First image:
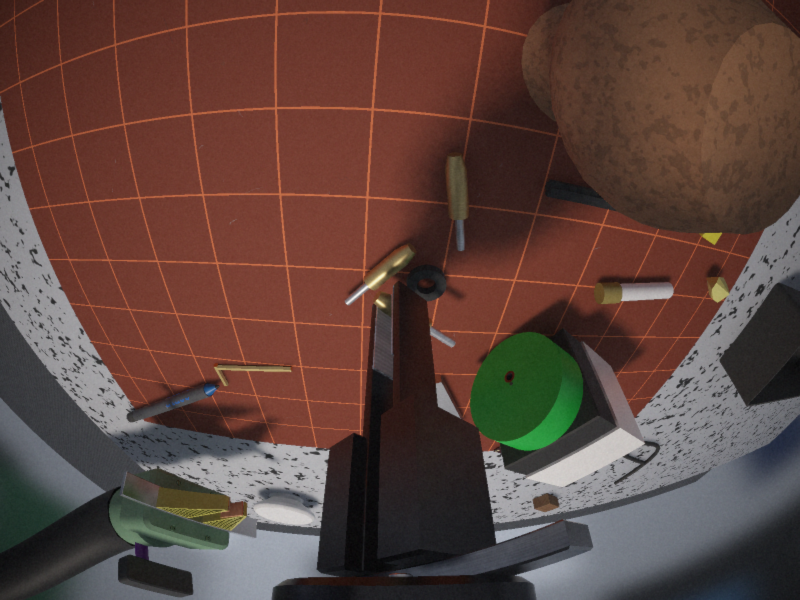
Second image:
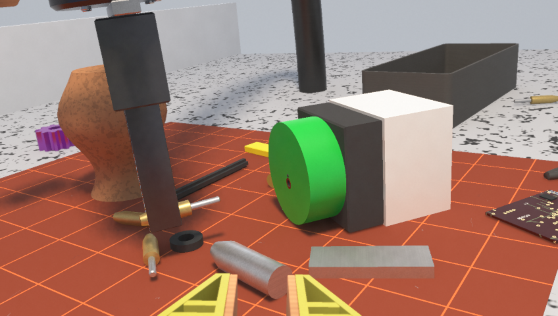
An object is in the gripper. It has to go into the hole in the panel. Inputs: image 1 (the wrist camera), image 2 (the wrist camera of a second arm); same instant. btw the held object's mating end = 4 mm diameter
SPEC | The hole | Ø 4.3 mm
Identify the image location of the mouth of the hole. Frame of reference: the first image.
(509, 376)
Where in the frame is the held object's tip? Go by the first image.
(453, 344)
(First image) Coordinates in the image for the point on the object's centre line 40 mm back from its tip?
(388, 303)
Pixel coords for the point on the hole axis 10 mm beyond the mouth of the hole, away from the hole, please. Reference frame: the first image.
(498, 370)
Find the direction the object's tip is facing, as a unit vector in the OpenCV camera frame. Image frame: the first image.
[0.78, 0.50, 0.37]
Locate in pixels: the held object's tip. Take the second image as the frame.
(219, 199)
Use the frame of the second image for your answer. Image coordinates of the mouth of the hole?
(288, 183)
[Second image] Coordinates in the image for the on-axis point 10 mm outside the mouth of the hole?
(273, 186)
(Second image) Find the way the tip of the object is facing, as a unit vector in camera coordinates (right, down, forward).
[0.91, -0.23, 0.33]
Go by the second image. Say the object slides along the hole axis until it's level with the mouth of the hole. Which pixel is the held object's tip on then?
(288, 184)
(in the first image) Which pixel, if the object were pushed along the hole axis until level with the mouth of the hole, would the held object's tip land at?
(509, 375)
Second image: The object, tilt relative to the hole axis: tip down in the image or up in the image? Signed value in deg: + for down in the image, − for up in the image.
-3
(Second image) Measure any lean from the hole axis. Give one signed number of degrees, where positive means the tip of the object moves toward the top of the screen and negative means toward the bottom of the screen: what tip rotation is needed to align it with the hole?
-3
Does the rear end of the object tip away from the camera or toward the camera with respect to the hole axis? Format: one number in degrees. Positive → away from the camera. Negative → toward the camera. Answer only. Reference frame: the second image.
1
